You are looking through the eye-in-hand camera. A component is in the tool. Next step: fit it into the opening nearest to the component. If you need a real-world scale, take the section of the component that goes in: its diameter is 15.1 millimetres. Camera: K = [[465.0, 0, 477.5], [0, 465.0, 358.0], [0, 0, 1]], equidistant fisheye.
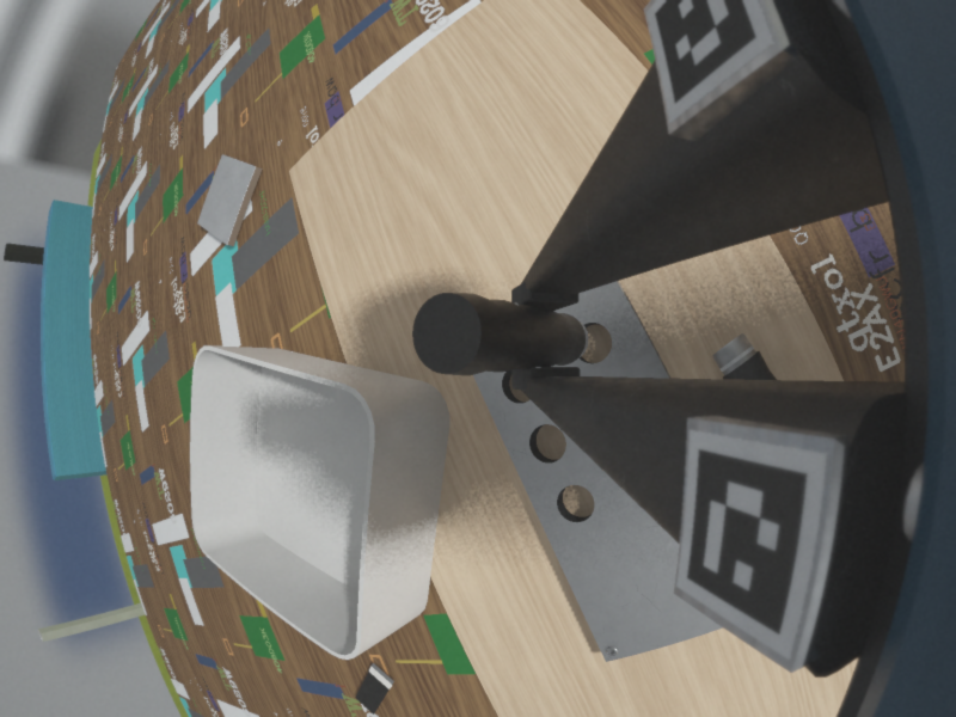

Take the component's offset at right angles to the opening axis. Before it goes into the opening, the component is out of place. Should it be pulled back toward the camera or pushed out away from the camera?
Pulled back
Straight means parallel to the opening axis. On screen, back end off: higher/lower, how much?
Lower, 2°
